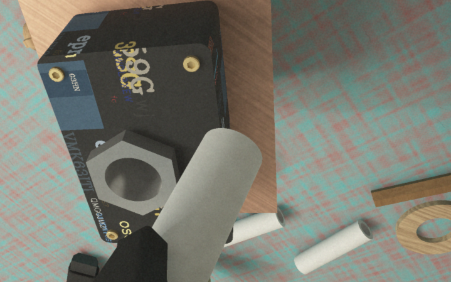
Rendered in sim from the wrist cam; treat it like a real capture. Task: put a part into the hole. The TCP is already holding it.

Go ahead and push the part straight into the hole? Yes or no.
No. Tilt the part's rear end 16.3 degrees right and 15.8 degrees toward the camera, pivoting on its leading end. Move the part 26.0 mm left and 28.3 mm away from the camera. Then push it straight in.

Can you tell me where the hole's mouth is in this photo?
(133, 180)

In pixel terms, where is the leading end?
(232, 150)

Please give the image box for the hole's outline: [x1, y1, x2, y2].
[104, 157, 161, 201]

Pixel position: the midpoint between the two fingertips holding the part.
(176, 274)

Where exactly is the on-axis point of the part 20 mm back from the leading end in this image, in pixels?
(200, 212)

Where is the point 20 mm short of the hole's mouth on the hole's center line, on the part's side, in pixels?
(118, 228)

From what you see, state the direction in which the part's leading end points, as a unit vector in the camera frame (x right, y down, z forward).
[0.45, -0.70, 0.55]

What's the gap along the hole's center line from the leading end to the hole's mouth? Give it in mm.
10.9 mm

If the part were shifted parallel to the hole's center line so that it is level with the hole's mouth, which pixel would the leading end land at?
(233, 126)

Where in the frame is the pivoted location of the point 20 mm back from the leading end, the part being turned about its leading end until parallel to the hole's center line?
(228, 206)
